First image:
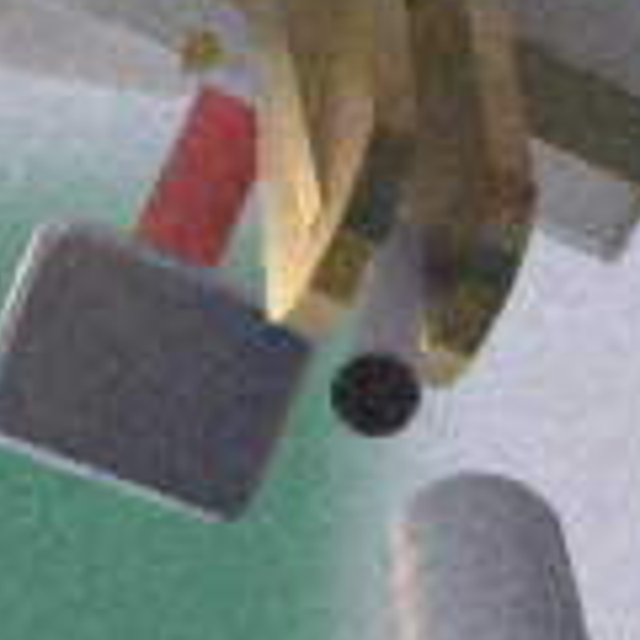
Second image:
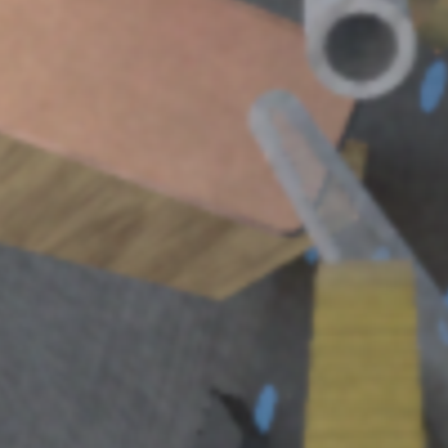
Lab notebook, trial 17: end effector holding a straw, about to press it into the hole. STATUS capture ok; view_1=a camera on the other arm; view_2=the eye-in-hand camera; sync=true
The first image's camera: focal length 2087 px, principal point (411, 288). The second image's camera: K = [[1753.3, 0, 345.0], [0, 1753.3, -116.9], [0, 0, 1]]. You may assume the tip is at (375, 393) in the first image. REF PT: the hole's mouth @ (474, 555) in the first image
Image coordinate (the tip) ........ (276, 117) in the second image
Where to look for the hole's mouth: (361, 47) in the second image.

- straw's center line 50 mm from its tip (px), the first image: (391, 292)
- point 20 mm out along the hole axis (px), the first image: (453, 409)
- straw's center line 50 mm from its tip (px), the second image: (390, 294)
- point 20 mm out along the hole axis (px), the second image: (372, 139)
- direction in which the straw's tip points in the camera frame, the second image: [-0.18, -0.08, 0.98]
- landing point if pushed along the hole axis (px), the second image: (276, 93)
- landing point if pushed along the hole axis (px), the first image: (378, 434)

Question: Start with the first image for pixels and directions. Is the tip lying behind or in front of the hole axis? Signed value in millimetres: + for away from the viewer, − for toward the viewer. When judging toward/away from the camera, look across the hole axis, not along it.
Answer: -8

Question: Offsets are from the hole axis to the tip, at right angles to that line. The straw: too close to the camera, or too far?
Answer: Too close

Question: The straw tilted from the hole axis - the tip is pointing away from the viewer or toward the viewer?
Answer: toward

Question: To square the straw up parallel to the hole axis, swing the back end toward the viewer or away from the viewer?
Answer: toward

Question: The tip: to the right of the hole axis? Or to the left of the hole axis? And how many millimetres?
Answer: left, 4 mm

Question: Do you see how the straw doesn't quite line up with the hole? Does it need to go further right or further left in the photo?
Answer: It needs to go further right.

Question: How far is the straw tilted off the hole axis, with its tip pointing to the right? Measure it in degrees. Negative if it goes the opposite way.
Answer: -1.3

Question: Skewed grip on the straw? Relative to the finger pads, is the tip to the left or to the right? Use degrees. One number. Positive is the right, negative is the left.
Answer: -11.0
